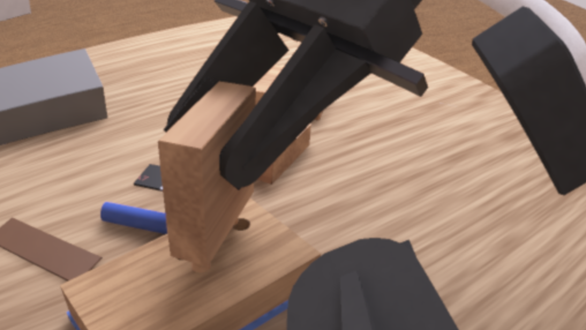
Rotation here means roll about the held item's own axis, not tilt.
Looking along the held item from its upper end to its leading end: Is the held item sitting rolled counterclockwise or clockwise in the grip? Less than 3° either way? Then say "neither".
counterclockwise
